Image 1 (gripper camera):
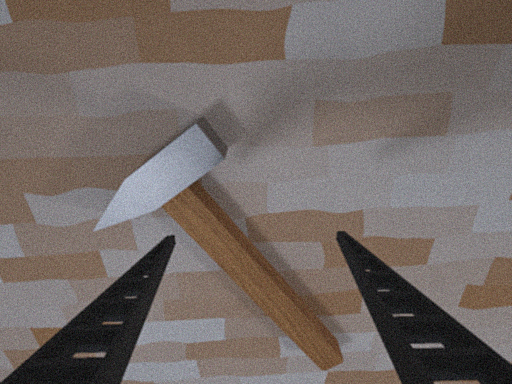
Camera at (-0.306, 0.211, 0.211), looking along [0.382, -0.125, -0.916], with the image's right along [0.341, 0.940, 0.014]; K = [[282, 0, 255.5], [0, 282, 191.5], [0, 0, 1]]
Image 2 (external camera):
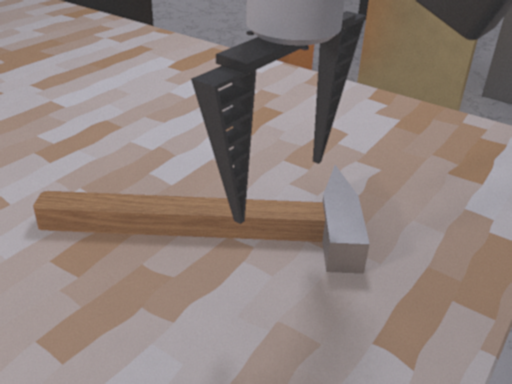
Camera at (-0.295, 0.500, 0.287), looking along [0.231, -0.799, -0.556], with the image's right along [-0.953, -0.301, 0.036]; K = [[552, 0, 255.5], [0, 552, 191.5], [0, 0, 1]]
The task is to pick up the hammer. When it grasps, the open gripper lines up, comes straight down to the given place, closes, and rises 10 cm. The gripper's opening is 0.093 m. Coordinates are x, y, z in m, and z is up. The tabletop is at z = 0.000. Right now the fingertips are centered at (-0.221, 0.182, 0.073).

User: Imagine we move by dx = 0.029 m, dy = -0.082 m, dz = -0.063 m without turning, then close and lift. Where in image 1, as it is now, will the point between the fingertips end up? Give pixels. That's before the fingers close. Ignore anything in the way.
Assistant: (176, 252)

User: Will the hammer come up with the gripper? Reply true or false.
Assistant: false

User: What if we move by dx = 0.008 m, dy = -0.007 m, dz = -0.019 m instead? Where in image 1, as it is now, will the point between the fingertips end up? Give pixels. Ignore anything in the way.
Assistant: (249, 234)

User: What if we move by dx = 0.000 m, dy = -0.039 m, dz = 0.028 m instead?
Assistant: (183, 290)

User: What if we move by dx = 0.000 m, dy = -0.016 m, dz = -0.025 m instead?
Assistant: (232, 223)

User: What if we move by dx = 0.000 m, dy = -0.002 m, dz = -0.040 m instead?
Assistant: (252, 207)
